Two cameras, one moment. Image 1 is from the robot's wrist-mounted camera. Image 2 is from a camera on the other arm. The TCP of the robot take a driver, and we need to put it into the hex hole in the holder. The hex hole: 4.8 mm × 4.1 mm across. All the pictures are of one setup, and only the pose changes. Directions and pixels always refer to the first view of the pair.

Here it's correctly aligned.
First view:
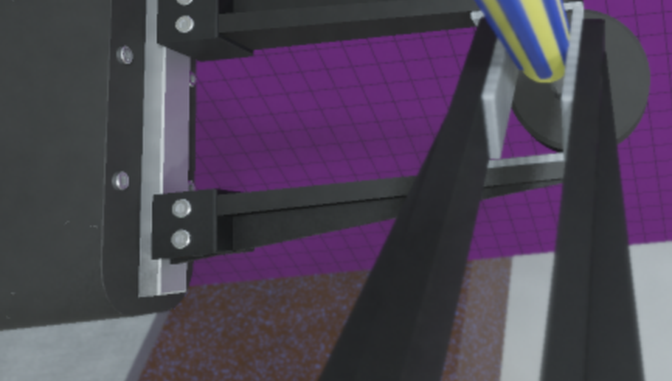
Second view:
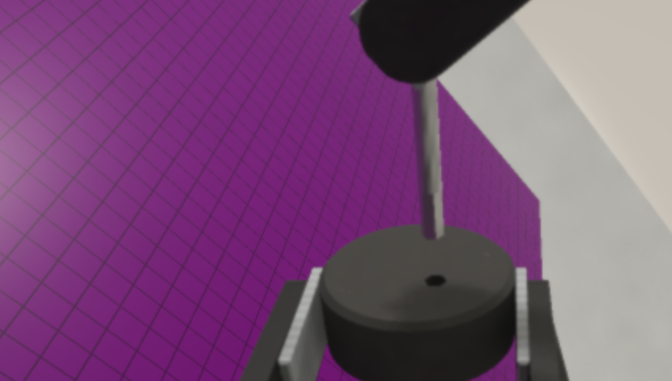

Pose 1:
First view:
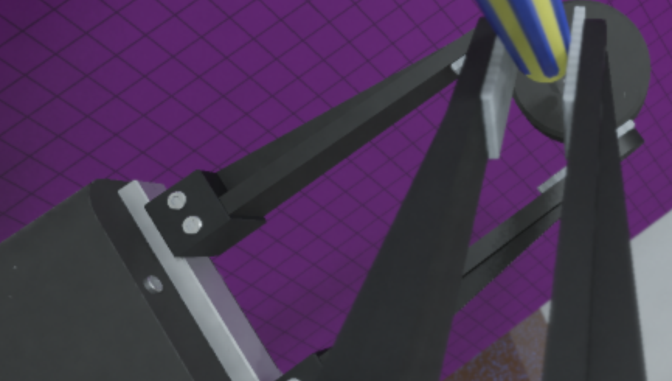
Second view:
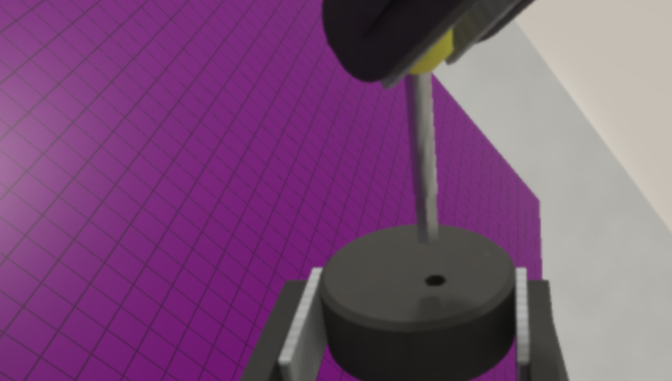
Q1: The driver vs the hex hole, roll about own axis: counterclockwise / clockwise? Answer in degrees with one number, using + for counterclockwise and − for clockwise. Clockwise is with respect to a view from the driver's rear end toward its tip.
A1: -15
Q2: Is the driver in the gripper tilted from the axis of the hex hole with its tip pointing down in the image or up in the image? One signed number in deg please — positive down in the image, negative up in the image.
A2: 0
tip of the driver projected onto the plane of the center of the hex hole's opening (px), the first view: [561, 94]

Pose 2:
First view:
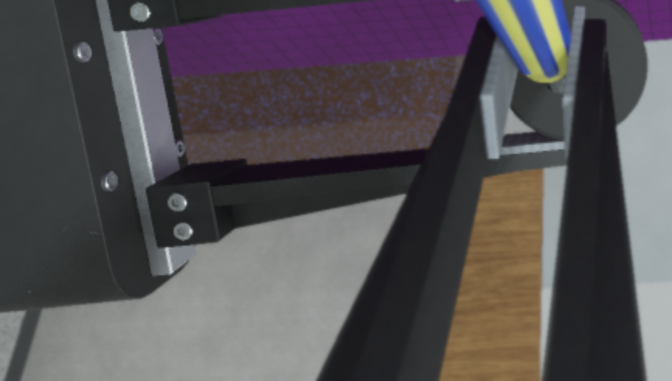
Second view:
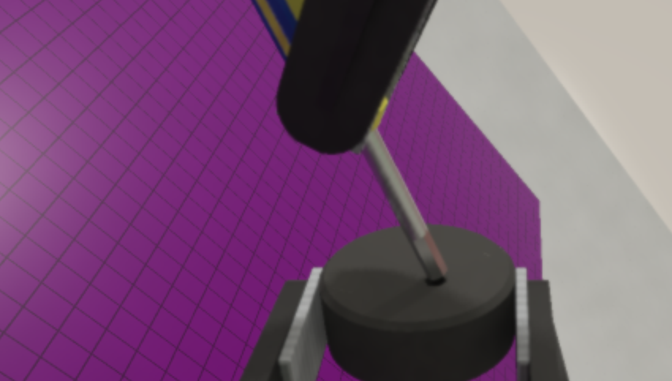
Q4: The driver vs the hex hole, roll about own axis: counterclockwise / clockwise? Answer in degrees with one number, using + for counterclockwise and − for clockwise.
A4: 16
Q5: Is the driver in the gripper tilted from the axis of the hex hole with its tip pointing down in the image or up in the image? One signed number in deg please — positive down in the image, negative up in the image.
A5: 21
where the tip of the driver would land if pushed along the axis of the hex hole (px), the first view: [559, 85]

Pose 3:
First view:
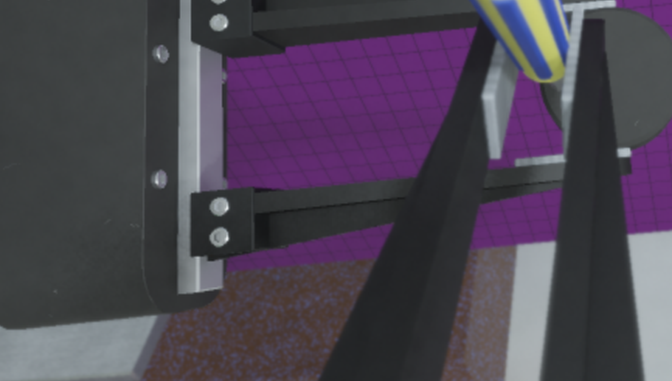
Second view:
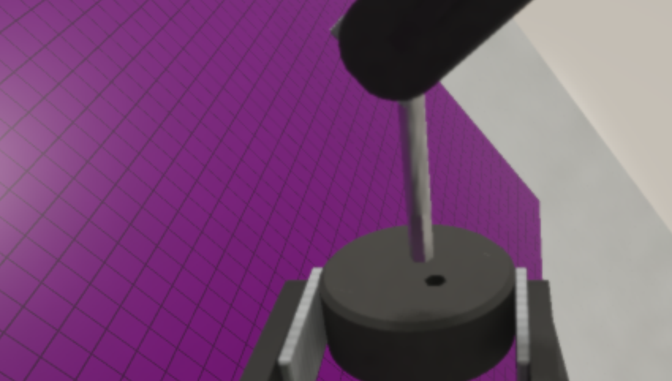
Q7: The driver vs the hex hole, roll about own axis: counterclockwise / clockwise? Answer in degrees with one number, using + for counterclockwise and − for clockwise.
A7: 0
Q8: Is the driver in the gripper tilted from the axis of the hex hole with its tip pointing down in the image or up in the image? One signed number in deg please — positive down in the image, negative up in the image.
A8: 0
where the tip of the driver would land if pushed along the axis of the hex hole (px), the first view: [562, 90]

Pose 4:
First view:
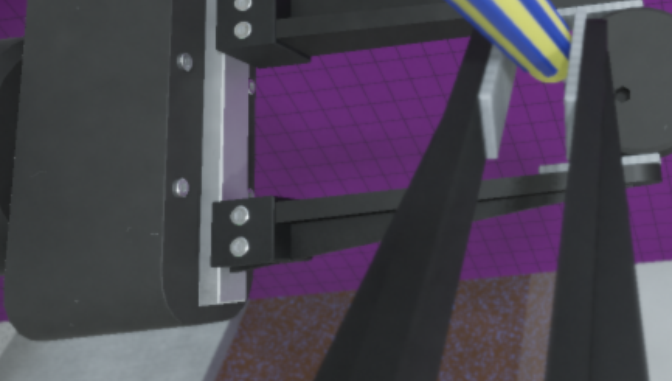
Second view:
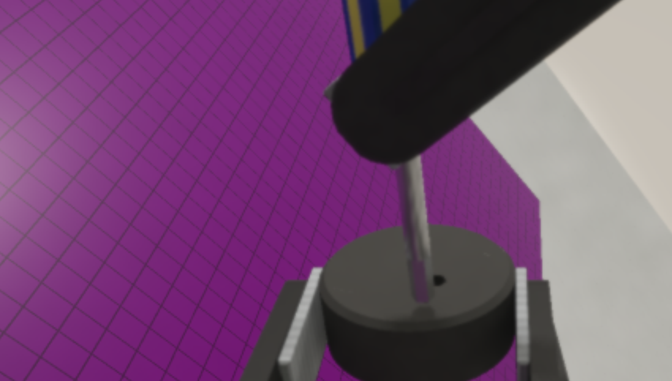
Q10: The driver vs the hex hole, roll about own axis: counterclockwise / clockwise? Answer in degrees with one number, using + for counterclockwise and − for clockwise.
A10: 9
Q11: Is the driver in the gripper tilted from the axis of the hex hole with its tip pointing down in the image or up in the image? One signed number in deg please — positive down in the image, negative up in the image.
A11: 1
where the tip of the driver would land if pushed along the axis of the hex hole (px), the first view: [584, 93]
